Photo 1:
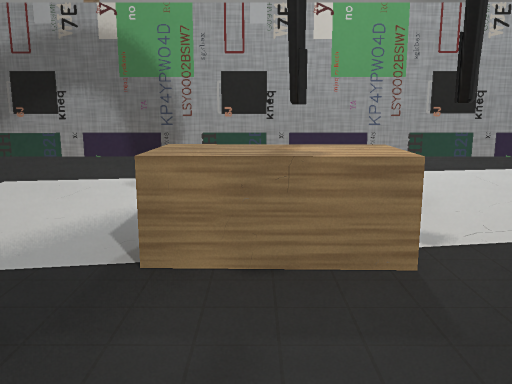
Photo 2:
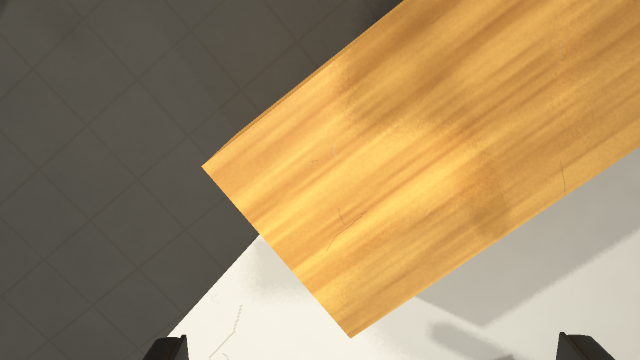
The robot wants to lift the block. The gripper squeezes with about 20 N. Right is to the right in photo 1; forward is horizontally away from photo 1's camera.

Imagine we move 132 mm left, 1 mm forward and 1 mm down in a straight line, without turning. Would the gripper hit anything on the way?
No.
